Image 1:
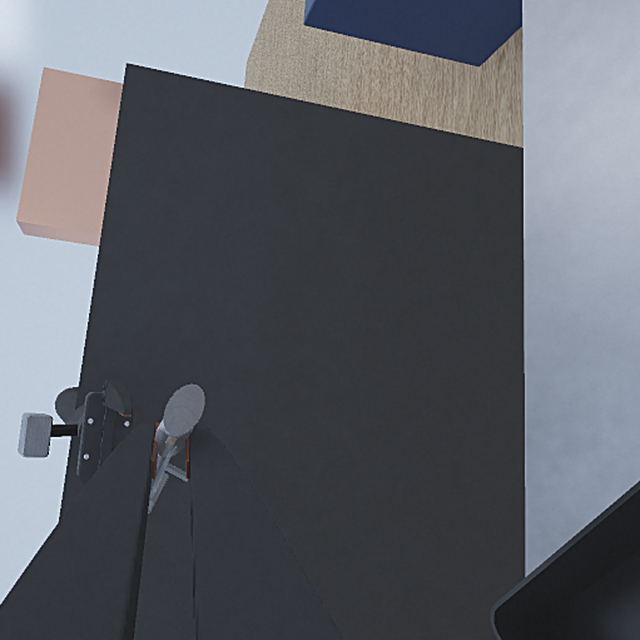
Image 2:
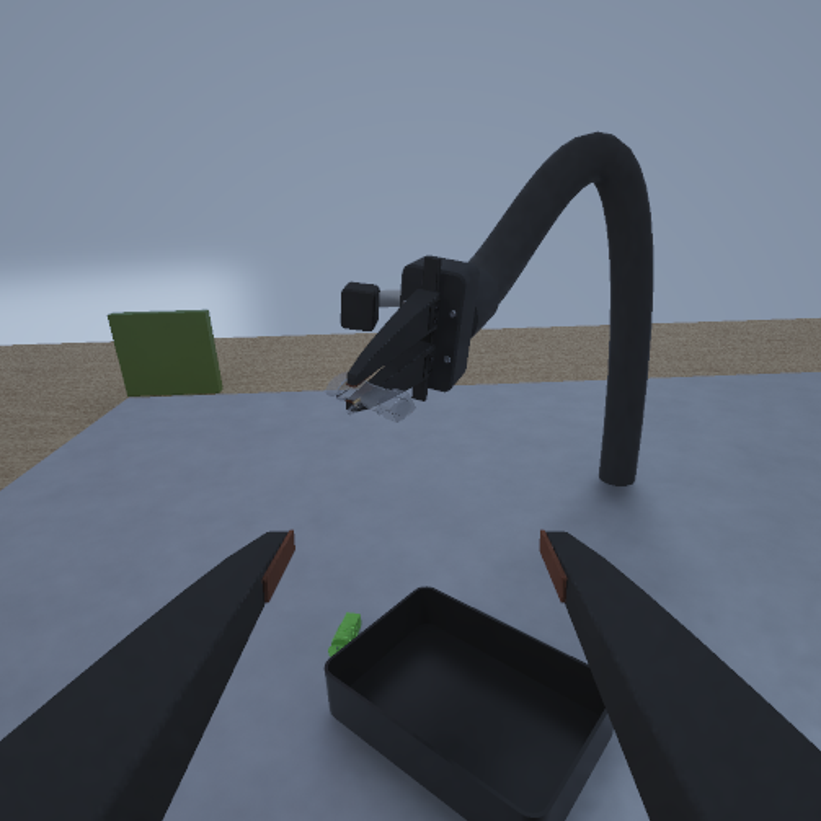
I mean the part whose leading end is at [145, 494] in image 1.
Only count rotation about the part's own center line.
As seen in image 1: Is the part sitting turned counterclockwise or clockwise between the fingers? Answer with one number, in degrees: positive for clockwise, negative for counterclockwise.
24
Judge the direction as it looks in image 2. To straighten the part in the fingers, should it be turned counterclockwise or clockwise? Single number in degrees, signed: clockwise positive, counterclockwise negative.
24
